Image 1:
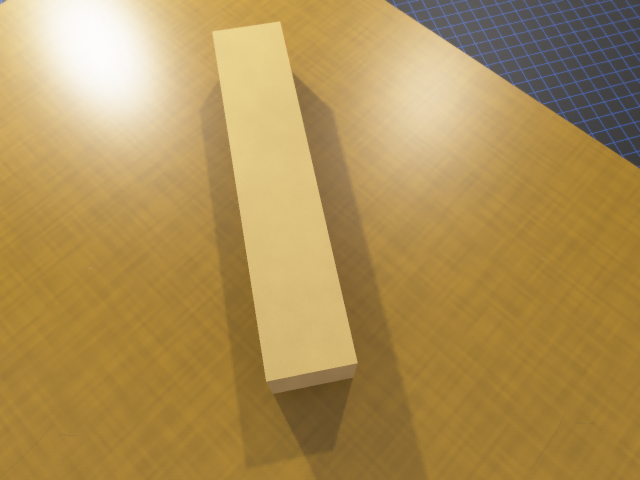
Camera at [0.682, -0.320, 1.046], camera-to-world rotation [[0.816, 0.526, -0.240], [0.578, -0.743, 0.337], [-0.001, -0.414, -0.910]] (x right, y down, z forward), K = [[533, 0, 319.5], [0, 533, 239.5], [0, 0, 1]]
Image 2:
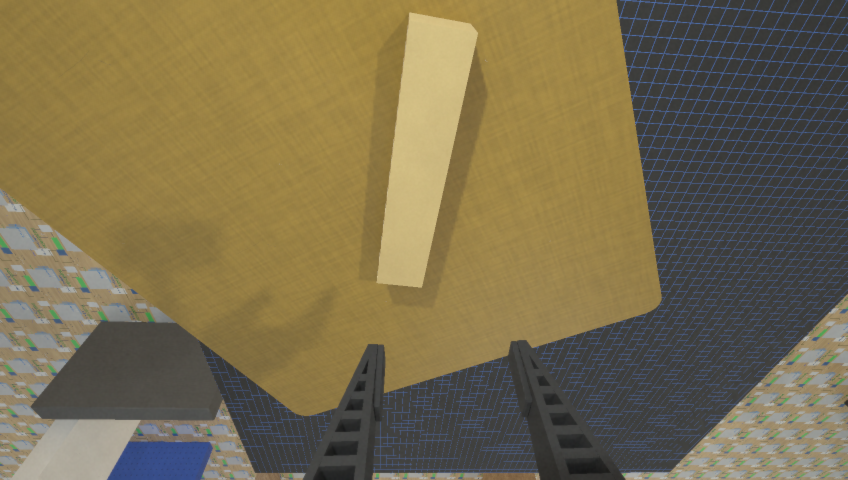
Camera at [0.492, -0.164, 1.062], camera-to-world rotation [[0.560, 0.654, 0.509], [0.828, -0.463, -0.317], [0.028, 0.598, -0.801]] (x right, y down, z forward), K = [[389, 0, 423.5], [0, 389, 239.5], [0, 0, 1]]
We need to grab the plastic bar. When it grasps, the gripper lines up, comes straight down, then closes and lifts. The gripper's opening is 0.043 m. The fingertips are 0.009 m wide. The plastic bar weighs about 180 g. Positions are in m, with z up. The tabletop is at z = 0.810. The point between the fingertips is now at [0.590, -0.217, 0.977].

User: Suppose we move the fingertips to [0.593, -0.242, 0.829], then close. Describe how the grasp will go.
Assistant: A finger hits the plastic bar on the way in.

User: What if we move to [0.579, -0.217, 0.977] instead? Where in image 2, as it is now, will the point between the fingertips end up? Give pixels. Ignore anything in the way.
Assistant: [430, 334]

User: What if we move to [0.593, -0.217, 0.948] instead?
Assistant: [445, 294]
